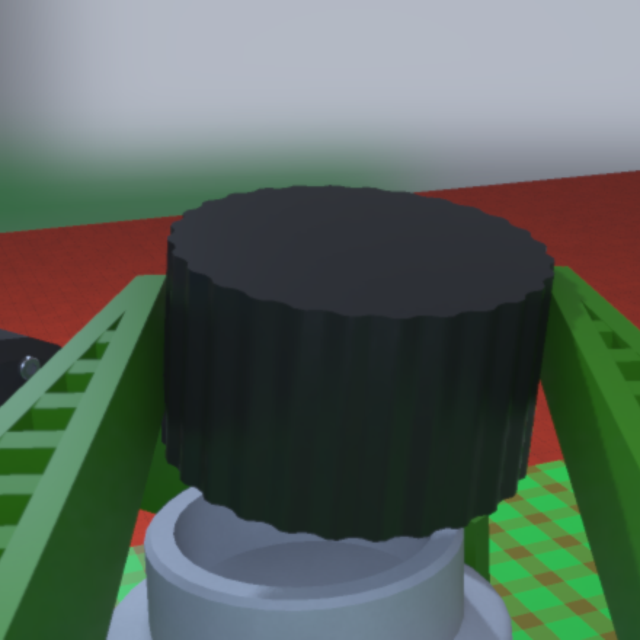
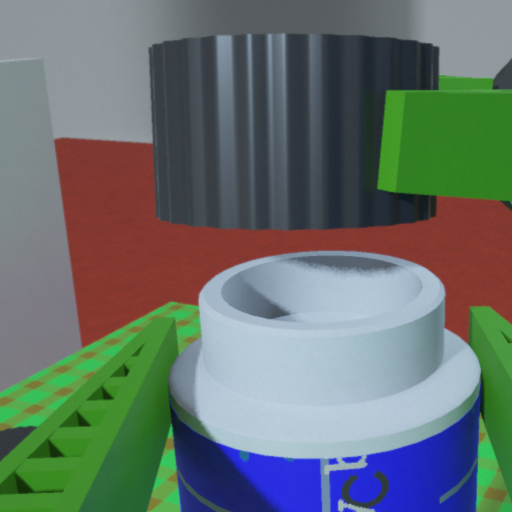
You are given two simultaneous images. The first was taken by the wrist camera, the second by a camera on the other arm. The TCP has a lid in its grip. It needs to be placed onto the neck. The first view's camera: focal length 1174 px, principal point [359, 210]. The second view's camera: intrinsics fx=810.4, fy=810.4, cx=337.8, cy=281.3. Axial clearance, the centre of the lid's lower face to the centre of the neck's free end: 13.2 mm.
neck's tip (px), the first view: [304, 521]
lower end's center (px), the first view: [345, 436]
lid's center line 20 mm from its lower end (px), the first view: [356, 312]
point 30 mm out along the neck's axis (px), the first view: [299, 329]
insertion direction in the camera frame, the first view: [0.02, 0.98, 0.19]
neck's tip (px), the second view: [321, 285]
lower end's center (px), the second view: [297, 213]
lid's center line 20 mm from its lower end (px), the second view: [296, 109]
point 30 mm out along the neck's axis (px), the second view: [316, 130]
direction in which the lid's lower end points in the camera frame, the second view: [0.00, 0.98, 0.18]
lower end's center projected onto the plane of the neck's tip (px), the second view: [300, 277]
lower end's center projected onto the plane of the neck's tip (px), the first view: [347, 519]

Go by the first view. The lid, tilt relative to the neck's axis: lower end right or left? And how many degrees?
5° left

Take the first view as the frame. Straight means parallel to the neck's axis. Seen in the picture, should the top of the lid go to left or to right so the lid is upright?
left

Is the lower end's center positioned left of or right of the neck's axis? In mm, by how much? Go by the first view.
6.4 mm right

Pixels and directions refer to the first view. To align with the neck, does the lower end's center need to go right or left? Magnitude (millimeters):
6.4 mm left

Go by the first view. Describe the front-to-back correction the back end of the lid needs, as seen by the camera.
Leaning away from the camera
